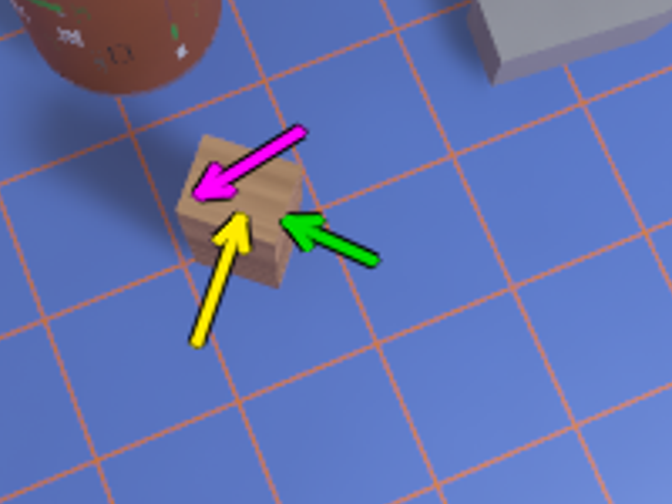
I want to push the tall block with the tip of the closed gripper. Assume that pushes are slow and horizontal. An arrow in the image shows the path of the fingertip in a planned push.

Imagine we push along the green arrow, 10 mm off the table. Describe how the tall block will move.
It slides, and turns counterclockwise by about 35° (seen from above).
